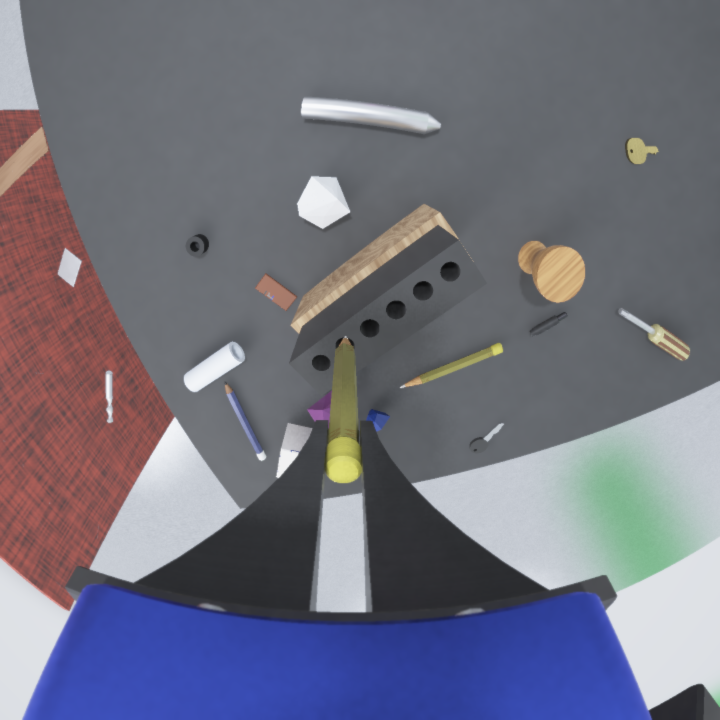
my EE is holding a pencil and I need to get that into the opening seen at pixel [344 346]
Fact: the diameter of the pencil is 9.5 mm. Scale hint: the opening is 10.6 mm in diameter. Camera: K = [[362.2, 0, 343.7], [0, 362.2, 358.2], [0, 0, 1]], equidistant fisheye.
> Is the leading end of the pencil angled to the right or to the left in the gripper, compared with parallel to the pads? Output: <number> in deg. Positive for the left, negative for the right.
0.0
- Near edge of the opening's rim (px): (345, 337)
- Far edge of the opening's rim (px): (344, 354)
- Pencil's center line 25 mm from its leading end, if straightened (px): (343, 361)
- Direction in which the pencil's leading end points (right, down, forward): [0.01, -0.39, 0.92]

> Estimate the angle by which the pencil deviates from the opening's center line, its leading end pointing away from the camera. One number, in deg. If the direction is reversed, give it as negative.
6.4

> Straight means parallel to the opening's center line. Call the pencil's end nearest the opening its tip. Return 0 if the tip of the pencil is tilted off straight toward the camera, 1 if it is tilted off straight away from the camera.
1
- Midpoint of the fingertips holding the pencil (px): (344, 426)
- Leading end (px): (345, 336)
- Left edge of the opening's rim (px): (335, 345)
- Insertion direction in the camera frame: [0.04, -0.49, 0.87]

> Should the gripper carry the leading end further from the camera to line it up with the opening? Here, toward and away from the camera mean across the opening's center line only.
Yes
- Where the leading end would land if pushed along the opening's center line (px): (346, 329)
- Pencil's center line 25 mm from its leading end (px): (345, 355)
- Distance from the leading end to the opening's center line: 9.9 mm
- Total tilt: 6.5°
